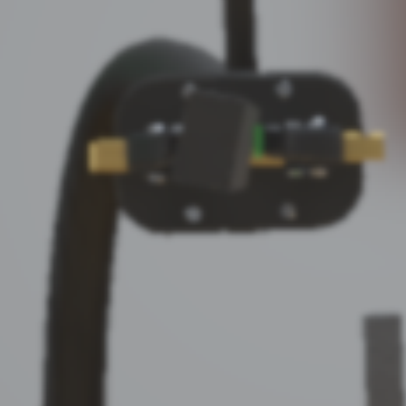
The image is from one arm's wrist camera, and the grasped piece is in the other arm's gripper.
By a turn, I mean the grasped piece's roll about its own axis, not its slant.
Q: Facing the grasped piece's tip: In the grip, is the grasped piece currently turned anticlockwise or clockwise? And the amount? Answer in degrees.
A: Clockwise, 12 deg
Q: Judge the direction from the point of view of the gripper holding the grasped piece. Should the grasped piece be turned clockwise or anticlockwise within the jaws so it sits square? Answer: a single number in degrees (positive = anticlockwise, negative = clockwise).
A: -12
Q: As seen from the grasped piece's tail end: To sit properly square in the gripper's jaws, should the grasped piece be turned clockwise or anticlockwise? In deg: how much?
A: Clockwise, 12 deg
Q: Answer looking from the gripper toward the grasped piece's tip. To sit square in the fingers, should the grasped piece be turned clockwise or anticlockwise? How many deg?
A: Clockwise, 12 deg
